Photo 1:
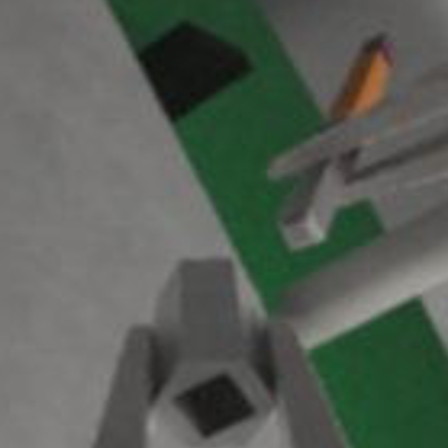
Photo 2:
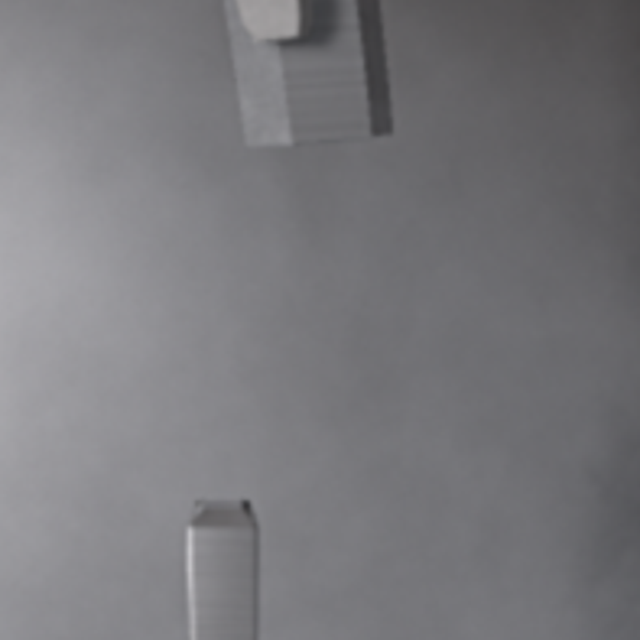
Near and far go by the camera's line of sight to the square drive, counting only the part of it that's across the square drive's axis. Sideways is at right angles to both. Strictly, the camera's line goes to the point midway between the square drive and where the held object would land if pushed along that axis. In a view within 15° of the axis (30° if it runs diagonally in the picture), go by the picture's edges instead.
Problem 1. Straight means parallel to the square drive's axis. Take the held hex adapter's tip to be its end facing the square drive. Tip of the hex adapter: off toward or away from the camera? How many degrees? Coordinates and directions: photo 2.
Away, 18°
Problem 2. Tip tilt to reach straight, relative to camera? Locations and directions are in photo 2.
18° toward the camera.
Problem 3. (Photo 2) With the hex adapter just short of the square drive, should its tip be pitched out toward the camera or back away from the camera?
Out toward the camera
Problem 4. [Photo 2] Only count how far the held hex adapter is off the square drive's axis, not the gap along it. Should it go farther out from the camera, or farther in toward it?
Farther in toward the camera, 1.5 mm.
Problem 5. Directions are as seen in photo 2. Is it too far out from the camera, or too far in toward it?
Too far out from the camera, 1.5 mm.
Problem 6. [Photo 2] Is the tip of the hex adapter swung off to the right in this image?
Yes.
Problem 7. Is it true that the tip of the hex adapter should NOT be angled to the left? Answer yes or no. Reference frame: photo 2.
no
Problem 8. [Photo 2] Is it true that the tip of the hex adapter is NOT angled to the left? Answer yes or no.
yes
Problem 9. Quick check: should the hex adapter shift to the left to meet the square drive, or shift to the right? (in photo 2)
It should shift to the left.
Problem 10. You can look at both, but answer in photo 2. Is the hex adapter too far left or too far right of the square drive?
right
